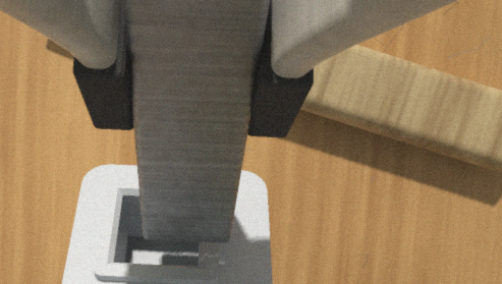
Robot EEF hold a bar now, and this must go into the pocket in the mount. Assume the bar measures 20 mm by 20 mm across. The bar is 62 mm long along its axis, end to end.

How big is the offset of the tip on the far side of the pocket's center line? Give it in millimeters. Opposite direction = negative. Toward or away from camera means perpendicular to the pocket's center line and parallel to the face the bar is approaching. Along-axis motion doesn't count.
1.5
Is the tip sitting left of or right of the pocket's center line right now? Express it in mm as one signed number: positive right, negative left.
6.8
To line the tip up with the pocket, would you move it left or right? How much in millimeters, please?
left, 6.8 mm
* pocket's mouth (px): x=159, y=226
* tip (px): x=187, y=206
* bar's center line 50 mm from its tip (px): x=195, y=11
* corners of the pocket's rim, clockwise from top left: x=122, y=191, x=202, y=195, x=200, y=263, x=112, y=259
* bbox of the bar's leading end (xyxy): [142, 172, 230, 243]
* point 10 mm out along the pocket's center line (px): x=158, y=200
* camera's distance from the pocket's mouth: 12.7 cm
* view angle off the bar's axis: 38°
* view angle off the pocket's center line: 36°
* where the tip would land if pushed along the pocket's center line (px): x=187, y=221
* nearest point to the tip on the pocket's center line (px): x=158, y=211
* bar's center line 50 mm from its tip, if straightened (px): x=195, y=11
